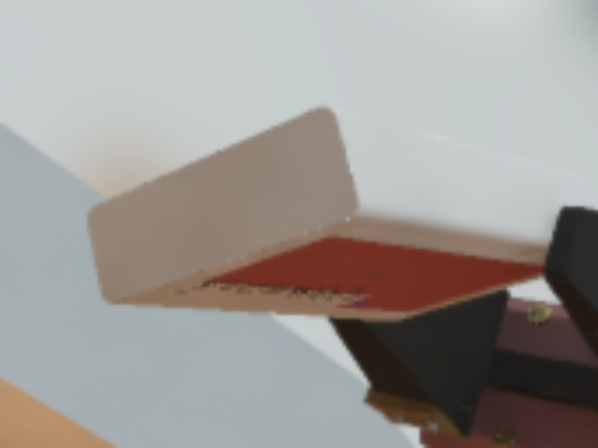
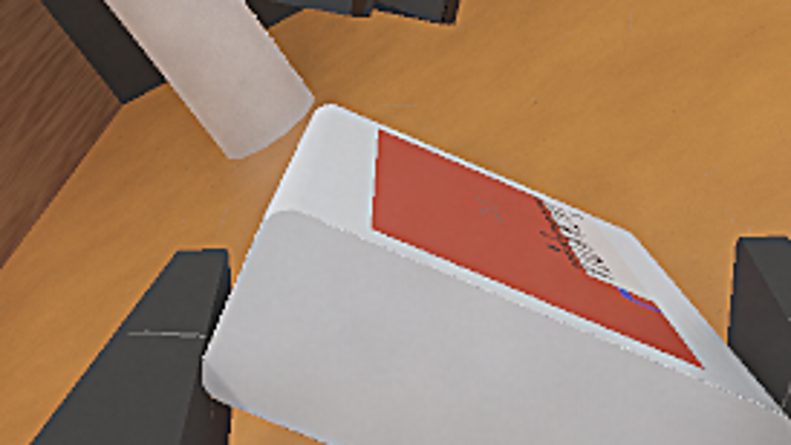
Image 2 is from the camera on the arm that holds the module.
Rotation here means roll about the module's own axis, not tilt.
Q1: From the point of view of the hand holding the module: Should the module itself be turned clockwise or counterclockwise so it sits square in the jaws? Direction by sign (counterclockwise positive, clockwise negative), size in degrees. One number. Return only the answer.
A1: +24.5

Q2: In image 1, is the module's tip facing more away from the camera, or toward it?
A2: toward

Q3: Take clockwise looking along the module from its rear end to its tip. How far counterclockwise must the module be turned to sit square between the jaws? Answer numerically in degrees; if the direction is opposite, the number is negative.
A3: +24.5

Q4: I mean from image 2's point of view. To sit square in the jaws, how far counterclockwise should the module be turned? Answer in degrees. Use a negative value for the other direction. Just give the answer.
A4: +24.5
